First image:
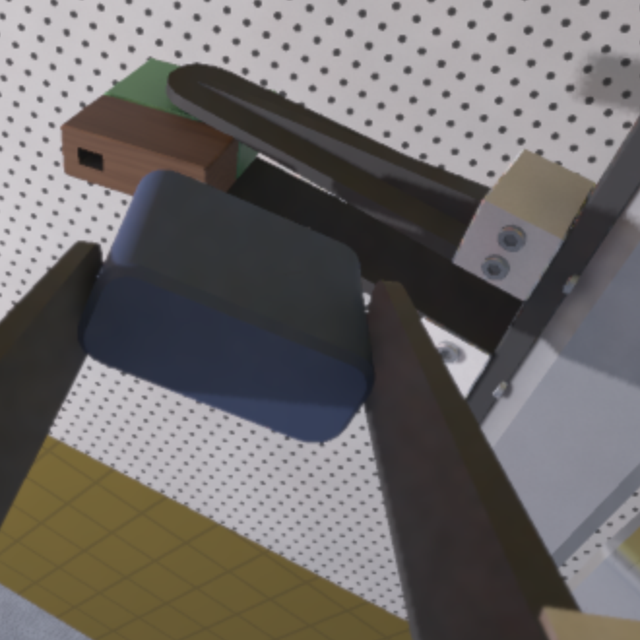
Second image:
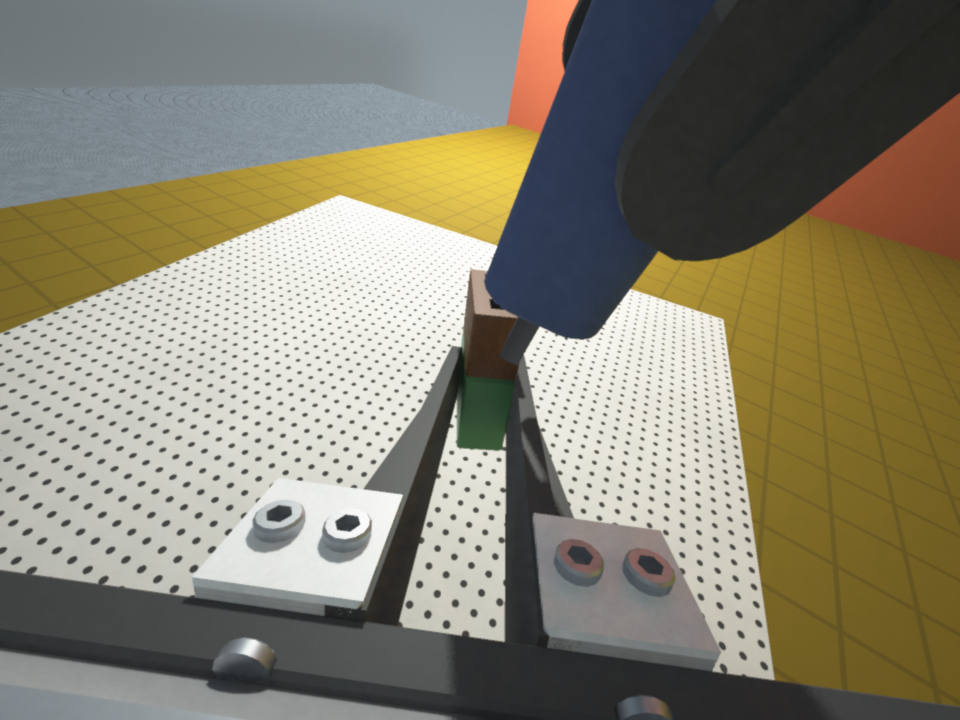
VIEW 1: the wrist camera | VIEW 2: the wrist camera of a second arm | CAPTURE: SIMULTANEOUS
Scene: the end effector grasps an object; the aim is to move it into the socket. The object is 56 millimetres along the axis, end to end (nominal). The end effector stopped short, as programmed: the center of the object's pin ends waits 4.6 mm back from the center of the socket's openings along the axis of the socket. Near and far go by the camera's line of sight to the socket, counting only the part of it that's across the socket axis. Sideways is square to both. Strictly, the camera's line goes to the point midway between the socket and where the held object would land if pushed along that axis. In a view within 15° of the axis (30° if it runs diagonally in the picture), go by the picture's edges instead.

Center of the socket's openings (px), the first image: (131, 172)
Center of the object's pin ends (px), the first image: (246, 209)
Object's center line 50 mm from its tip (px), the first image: (228, 340)
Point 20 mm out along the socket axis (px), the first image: (84, 215)
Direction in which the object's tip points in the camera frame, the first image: [0.07, -0.49, 0.87]
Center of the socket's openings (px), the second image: (495, 290)
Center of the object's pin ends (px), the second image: (523, 320)
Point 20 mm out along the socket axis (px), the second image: (506, 219)
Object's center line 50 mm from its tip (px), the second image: (665, 53)
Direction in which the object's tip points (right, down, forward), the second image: [-0.29, 0.63, 0.72]
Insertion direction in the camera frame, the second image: [-0.13, 0.86, 0.49]
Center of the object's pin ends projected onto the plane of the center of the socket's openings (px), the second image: (520, 339)
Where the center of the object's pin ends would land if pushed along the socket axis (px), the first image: (254, 198)

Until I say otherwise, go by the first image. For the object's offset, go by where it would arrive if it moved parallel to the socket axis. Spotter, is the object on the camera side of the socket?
Yes

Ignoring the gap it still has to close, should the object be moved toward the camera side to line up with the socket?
No

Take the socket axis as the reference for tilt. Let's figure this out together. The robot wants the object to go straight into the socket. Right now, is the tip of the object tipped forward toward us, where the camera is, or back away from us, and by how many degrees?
Back away from us, 18.6 degrees.

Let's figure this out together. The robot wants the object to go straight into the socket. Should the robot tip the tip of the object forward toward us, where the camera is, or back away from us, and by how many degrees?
Forward toward us, 18.6 degrees.

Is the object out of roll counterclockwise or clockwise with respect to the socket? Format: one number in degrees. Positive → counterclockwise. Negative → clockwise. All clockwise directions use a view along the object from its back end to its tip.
-17.2

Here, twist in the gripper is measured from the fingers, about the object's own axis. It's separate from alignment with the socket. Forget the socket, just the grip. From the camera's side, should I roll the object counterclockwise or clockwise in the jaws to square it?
counterclockwise

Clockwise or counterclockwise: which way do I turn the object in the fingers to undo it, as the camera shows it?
counterclockwise
